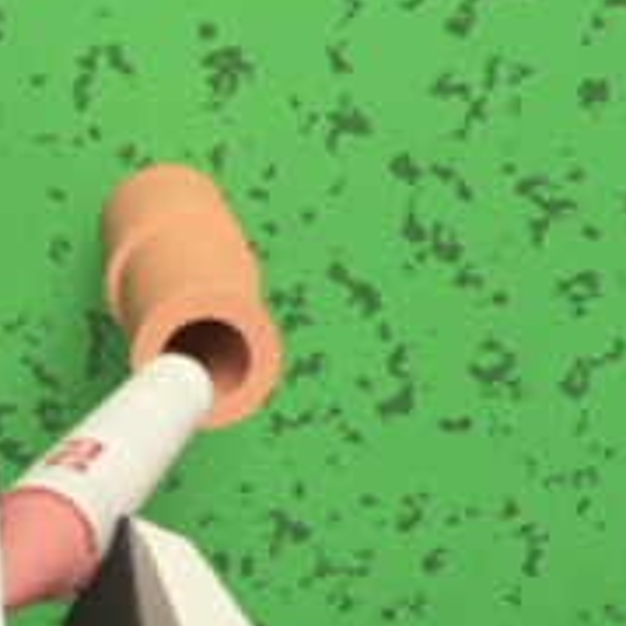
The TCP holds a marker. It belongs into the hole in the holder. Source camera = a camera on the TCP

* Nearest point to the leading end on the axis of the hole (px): (209, 372)

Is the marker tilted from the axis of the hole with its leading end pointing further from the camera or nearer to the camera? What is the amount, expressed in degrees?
Further, 14.2°

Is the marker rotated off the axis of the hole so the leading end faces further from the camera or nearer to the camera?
Further
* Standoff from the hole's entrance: 4.9 mm
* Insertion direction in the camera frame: [0.03, -0.36, 0.93]

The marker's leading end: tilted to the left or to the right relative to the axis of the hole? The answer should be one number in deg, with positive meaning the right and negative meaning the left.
11.4

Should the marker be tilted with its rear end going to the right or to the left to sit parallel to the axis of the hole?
Right
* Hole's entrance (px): (205, 360)
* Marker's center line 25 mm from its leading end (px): (139, 430)
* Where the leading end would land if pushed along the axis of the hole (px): (170, 380)
